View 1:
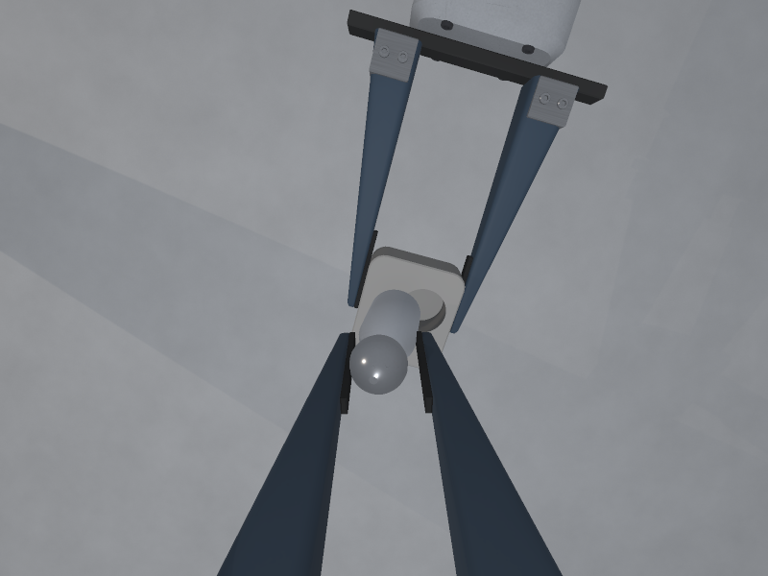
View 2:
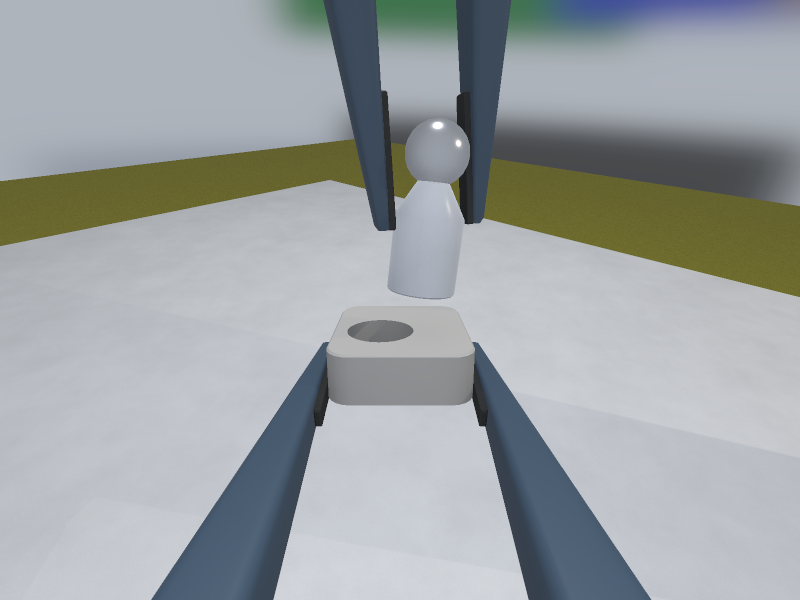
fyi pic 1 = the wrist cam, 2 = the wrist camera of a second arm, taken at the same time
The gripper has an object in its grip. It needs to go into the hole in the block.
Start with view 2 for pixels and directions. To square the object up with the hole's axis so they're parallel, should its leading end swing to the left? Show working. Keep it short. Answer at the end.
Leading end at (420, 291)
50 mm back along its center line: (440, 127)
If it were straight, that would be at (422, 125)
The difference has a component of 18.1 px to the right
At about 3.4 px/mm, that's 18.1 / 3.4 = 5.3 mm
Its tail end leans asin(5.3 / 50) = 6° that way, so its leading end points to the left
So: no

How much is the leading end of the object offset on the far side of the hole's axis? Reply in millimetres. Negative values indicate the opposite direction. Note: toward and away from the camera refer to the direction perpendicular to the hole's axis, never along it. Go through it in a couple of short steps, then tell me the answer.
View 2: leading end at (420, 291), hole at (380, 330)
View 1: leading end at (395, 312), hole at (422, 311)
Let g be the gap along the axis, d the offset away from view 2's camera, and s the offset to the right in view 2
s ≈ 13.2 mm
In view 2 it looks 12.5 mm out along the axis: 0.94 g + 0.33 d - 0.02 s = 12.5
In view 1 it looks -0.4 mm out along the axis: 0.41 g + 0.85 d - 0.34 s = -0.4
Solving: g = 14.3 mm, d = -2.1 mm
So: -2.1

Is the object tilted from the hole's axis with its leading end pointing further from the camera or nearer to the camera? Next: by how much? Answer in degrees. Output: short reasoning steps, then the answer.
If it were straight, the object would be seen about 76° from end-on
It's seen about 78° from end-on
Its tail end leans 78 - 76 = 2° further from the camera, so its leading end points nearer to the camera
So: nearer, 2°
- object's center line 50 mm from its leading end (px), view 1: (374, 376)
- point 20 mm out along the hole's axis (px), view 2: (379, 272)
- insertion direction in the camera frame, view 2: [0.00, 0.96, 0.26]
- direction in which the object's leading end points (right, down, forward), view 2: [-0.11, 0.97, 0.24]
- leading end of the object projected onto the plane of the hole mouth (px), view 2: (419, 332)
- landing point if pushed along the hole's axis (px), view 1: (396, 300)
